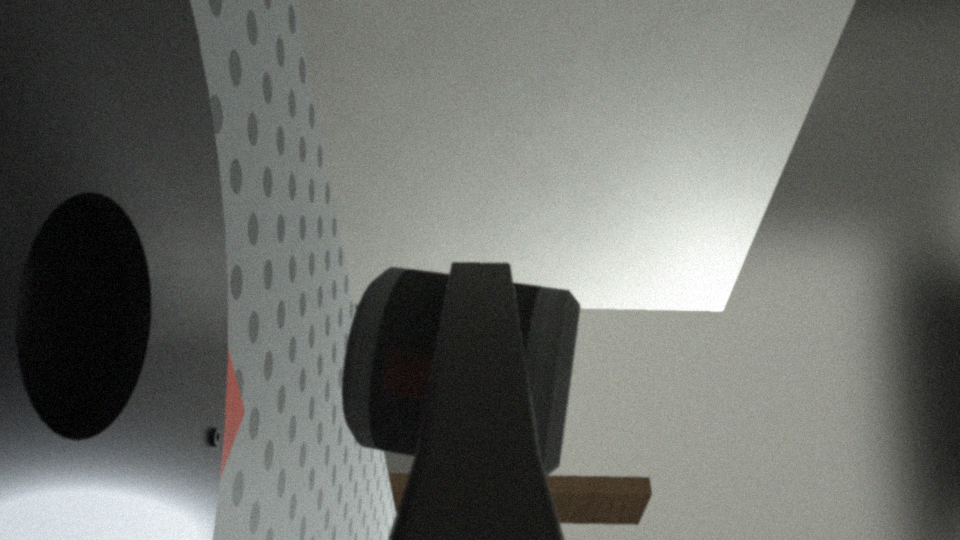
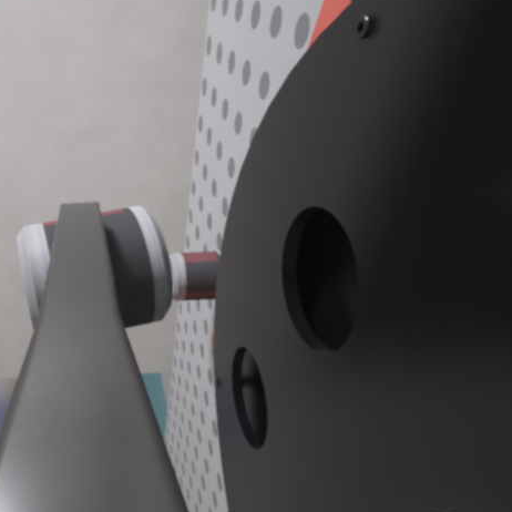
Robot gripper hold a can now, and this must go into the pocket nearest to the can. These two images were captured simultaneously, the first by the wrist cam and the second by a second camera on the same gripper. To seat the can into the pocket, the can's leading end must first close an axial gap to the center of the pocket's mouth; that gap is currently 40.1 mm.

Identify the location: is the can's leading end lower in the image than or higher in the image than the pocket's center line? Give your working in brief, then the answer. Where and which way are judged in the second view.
Leading end at [155, 261], pocket at [313, 279]
Gap along the axis ≈ 40.1 mm
Pushed straight in, it lands at [323, 254]
Its miss has a component of 24.7 px up in the image
Scale that way ≈ 4.08 px/mm
Offset = 24.7 / 4.08 = 6.1 mm
=> higher
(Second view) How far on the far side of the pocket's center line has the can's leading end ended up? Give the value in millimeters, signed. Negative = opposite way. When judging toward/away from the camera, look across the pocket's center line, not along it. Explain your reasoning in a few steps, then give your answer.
The second view: leading end at [155, 261], pocket at [313, 279]
The first view: leading end at [369, 354], pocket at [95, 314]
Let g be the gap along the axis, d the offset away from the second view's camera, and s the offset downward in the second view
s ≈ -6.1 mm
In the second view it looks 33.3 mm out along the axis: 0.89 g + 0.45 d + 0.01 s = 33.3
In the first view it looks 5.4 mm across the axis (down is positive): -1.0 d + 0.02 s = 5.4
Solving: g = 40.3 mm, d = -5.5 mm
=> -5.5
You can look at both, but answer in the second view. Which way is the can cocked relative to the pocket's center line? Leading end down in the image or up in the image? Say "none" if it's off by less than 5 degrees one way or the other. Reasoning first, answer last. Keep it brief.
Leading end at [155, 261]
30 mm back along its center line: [33, 285]
If it were straight, that would be at [32, 267]
The difference has a component of 17.8 px down in the image
At about 4.14 px/mm, that's 17.8 / 4.14 = 4.3 mm
Its rear end leans asin(4.3 / 30) = 8° that way, so its leading end points up in the image
=> up
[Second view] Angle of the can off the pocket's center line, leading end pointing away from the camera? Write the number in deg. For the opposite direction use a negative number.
7
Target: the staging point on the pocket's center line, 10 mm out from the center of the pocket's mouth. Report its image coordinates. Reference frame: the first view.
[162, 315]
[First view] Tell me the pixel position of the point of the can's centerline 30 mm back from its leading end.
[560, 382]
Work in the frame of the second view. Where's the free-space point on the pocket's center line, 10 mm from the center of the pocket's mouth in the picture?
[273, 281]
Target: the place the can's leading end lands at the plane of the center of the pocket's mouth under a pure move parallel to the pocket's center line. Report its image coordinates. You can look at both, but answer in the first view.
[114, 350]
